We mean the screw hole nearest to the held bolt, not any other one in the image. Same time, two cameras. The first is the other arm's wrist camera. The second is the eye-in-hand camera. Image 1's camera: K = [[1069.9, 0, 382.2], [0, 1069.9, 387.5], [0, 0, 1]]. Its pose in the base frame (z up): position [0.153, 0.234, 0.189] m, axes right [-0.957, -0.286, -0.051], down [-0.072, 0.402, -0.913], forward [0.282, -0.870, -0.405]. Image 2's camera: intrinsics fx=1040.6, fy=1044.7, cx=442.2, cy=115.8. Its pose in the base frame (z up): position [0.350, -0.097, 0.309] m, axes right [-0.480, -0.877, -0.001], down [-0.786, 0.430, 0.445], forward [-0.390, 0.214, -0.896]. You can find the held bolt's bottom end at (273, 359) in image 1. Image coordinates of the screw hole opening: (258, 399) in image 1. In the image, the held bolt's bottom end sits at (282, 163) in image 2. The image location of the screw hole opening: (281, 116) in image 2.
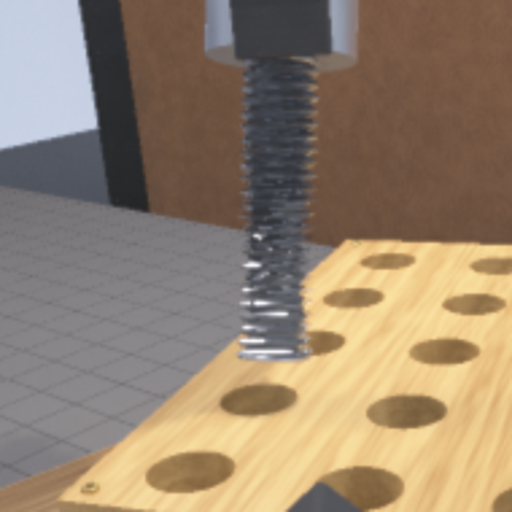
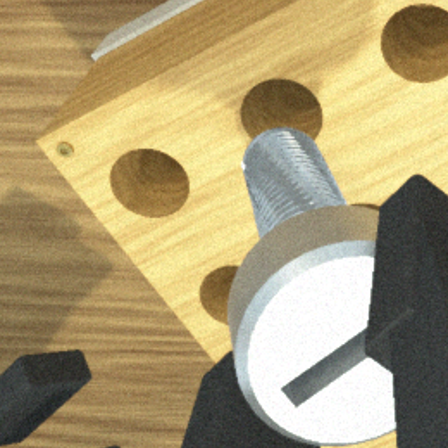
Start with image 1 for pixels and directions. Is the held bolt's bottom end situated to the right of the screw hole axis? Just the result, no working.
yes

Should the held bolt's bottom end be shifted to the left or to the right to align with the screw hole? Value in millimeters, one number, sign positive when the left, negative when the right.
+5.0

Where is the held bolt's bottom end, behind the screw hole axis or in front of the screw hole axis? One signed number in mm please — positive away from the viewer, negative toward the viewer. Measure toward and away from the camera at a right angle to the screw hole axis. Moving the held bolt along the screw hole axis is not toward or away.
-4.4

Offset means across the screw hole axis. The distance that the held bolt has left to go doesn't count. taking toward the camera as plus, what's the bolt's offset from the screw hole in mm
+4.4 mm

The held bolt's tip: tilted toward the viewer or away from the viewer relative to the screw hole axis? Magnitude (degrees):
16 degrees toward

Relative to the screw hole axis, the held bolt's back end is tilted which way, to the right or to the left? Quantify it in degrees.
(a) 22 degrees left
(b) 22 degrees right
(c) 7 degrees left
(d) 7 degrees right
d
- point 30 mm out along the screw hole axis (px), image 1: (247, 293)
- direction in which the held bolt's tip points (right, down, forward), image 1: [-0.04, 0.99, 0.12]
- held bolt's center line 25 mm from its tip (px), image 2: (295, 200)
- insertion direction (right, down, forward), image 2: [0.00, -0.45, 0.90]
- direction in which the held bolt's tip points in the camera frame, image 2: [-0.27, -0.29, 0.92]
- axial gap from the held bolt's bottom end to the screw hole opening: 12.8 mm
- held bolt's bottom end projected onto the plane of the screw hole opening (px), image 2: (288, 139)
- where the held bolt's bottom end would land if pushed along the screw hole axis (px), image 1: (278, 404)
